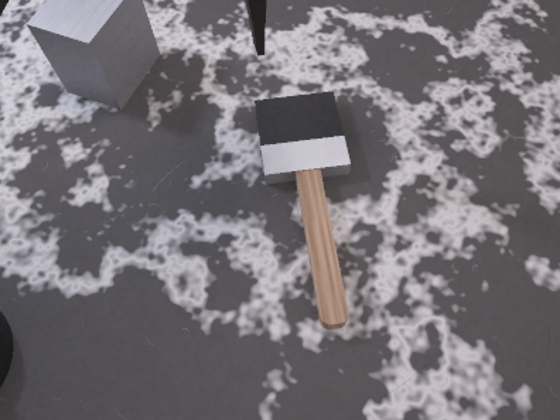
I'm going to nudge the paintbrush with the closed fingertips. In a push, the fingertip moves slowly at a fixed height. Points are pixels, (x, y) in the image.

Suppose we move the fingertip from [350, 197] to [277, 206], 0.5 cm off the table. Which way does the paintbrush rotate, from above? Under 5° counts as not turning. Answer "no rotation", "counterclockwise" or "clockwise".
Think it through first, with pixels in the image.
In the image, it goes mostly left.
The center of mass is at [307, 171].
The push's line passes below the center of mass.
Pushing left, below the center of mass, turns it clockwise.
Answer: clockwise
